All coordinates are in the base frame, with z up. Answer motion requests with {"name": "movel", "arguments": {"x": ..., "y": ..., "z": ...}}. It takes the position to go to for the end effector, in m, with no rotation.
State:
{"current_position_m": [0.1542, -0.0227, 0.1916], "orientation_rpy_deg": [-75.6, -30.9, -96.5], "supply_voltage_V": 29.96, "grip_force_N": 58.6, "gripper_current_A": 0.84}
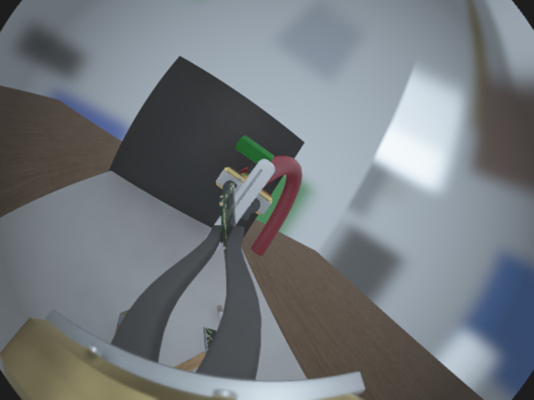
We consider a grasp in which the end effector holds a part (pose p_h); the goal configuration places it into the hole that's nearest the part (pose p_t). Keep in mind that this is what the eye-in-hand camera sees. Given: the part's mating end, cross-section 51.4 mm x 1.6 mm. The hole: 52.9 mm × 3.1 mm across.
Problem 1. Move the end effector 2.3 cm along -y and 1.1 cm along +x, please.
{"name": "movel", "arguments": {"x": 0.1652, "y": -0.0457, "z": 0.1916}}
